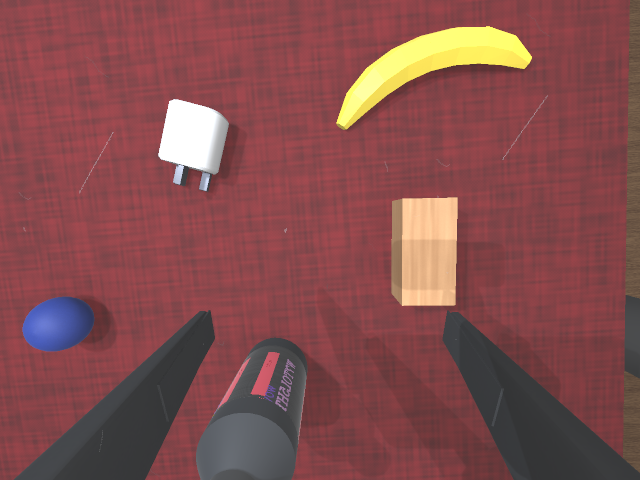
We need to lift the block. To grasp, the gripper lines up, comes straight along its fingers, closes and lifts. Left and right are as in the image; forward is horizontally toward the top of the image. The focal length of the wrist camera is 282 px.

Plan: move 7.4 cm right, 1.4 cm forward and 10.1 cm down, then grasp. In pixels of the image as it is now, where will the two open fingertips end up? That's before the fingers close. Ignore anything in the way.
(366, 254) and (490, 254)

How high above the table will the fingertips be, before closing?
3.2 cm

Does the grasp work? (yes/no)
yes
